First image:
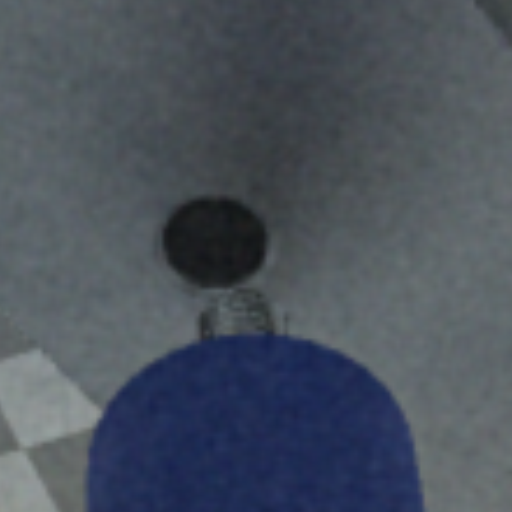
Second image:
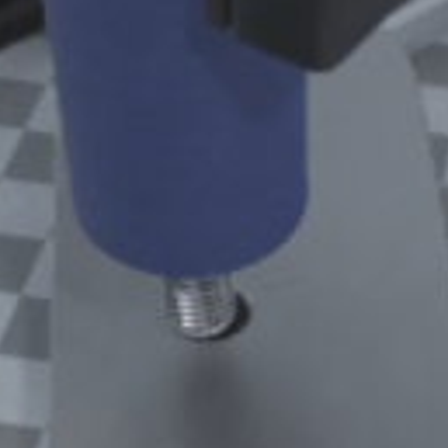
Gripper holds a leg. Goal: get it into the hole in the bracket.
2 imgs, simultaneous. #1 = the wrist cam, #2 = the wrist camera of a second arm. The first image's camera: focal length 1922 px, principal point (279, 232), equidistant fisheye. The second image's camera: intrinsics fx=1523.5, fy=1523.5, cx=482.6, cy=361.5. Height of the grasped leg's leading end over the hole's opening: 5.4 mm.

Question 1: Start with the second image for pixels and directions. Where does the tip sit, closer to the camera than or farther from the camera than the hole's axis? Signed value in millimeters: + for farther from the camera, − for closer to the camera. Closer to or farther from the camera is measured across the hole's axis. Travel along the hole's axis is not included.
-5.0
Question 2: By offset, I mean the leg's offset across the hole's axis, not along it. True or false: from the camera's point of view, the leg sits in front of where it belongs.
True
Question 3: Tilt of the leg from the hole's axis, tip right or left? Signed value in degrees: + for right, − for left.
-3
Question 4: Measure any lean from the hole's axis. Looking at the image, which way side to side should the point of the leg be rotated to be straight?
Right
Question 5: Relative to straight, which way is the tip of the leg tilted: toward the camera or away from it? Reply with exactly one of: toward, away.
away
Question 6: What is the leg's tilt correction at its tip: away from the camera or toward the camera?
The tip needs 2° toward the camera.
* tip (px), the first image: (242, 326)
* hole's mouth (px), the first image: (214, 248)
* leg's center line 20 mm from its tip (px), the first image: (251, 467)
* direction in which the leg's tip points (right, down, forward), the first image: [-0.05, -0.49, 0.87]
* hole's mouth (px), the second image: (211, 309)
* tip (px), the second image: (201, 311)
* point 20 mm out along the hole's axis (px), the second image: (192, 191)
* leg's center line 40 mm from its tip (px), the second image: (180, 49)
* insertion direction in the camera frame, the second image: [-0.03, 0.63, 0.78]
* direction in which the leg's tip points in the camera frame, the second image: [-0.10, 0.61, 0.79]
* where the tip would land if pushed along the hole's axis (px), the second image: (206, 341)
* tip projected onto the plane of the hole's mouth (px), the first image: (244, 292)
